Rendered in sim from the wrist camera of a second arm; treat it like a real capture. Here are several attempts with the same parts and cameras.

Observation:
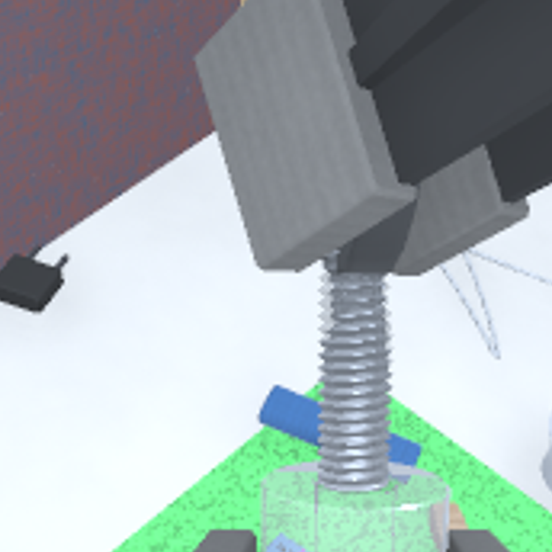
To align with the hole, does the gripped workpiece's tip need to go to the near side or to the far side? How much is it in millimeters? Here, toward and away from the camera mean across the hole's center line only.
far side, 2.3 mm
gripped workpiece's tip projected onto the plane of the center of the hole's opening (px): [353, 485]

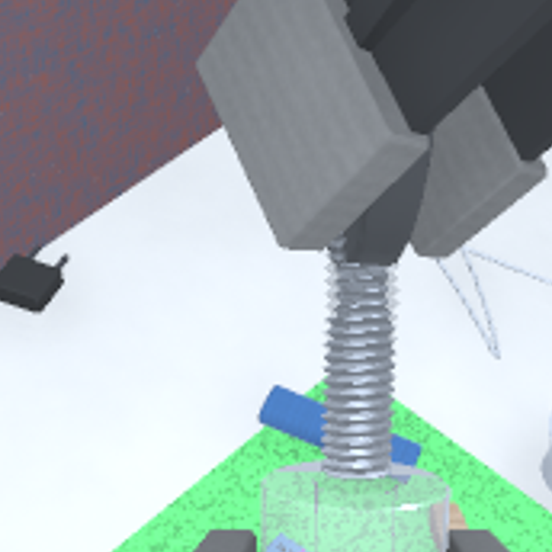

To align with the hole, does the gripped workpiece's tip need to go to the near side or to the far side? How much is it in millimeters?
0.0 mm
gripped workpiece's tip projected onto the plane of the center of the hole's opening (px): [355, 481]

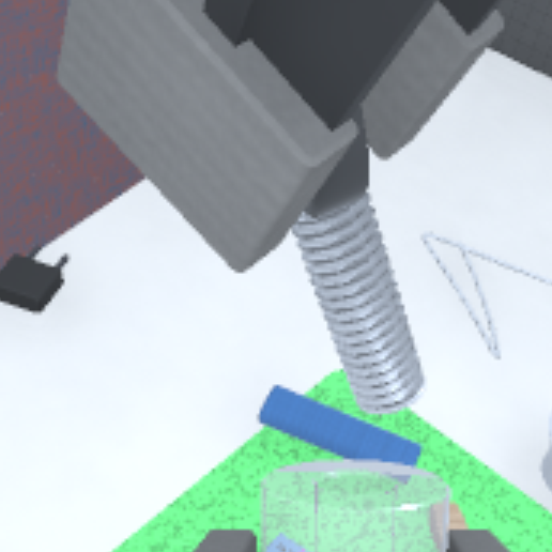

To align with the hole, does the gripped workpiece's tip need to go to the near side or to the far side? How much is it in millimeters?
near side, 0.6 mm
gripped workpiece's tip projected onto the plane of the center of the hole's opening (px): [387, 481]

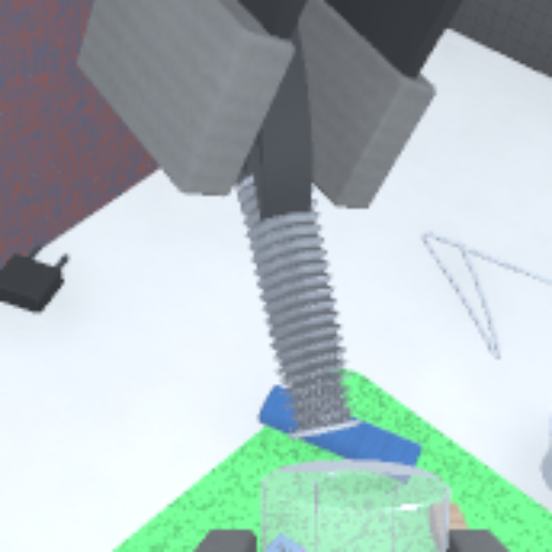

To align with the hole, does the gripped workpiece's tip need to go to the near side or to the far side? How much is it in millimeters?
far side, 2.9 mm
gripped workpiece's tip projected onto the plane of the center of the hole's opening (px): [324, 485]

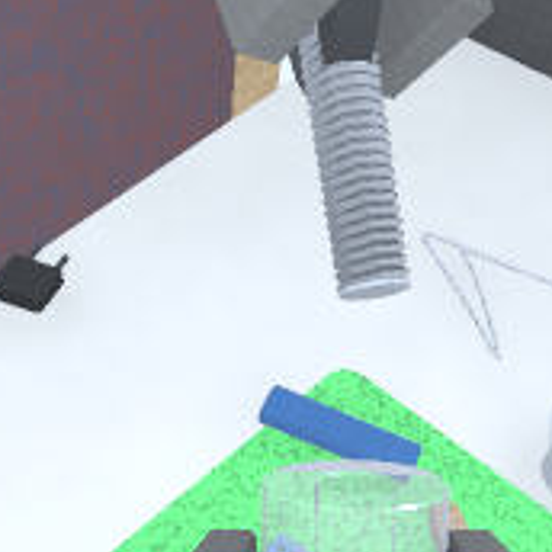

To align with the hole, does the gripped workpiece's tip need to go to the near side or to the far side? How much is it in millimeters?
near side, 0.1 mm
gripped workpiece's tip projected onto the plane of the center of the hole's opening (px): [368, 481]

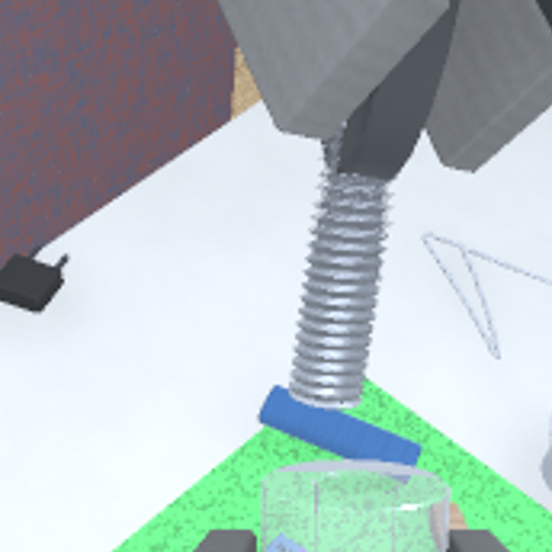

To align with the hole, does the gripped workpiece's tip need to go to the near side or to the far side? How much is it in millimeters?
far side, 2.9 mm
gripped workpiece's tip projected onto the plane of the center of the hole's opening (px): [322, 485]
